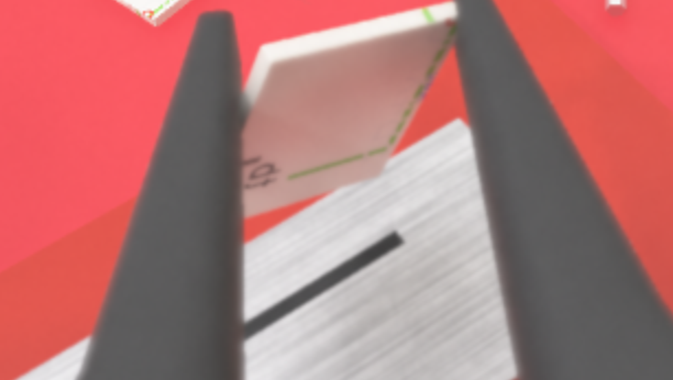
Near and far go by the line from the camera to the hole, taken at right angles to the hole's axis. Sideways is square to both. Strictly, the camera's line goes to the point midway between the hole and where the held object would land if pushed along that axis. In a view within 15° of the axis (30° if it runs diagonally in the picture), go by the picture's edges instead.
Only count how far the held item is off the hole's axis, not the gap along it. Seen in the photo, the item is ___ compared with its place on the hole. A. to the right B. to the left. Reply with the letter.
A
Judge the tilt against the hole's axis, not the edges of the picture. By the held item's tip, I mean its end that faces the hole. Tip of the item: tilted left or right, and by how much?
Left by 25°
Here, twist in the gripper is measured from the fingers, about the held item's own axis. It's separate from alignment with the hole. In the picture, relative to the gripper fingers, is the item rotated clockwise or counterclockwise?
It's rotated counterclockwise.
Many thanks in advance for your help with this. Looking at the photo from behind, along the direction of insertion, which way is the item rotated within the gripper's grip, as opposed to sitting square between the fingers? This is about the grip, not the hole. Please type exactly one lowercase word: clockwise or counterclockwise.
counterclockwise
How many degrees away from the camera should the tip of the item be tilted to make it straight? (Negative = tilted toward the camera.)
-14°
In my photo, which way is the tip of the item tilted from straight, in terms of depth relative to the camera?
Away from the camera
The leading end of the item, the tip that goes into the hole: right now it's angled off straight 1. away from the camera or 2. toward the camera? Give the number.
1
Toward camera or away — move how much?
2.1 mm toward the camera.
